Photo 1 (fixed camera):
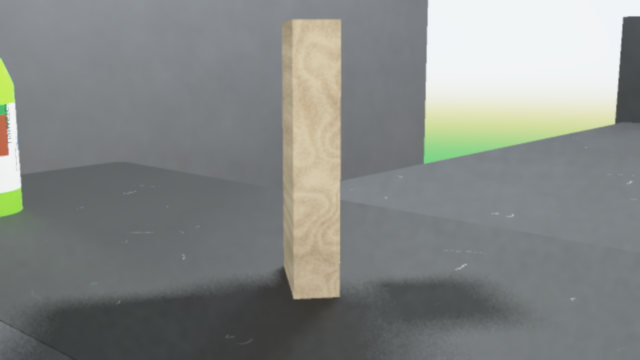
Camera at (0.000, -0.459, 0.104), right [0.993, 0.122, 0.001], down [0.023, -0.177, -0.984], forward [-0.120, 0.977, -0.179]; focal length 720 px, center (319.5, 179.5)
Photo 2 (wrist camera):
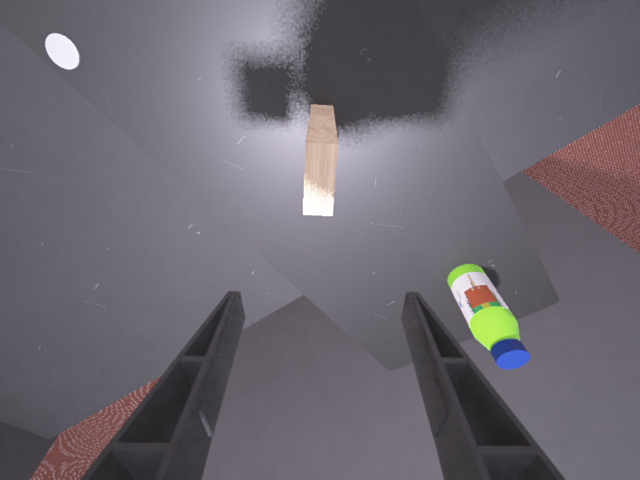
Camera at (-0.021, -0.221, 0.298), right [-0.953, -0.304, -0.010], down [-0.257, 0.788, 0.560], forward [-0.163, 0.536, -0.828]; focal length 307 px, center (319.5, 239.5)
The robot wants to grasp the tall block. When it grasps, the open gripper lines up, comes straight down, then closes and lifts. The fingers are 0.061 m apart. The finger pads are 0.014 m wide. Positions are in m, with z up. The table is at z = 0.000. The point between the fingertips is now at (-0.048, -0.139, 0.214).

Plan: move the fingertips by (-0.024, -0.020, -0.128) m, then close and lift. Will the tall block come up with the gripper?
No.

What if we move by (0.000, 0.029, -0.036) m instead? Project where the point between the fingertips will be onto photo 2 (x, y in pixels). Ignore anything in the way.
(306, 291)

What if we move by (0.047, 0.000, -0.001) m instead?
(199, 273)

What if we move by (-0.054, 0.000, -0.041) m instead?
(422, 269)

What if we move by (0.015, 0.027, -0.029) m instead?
(278, 291)
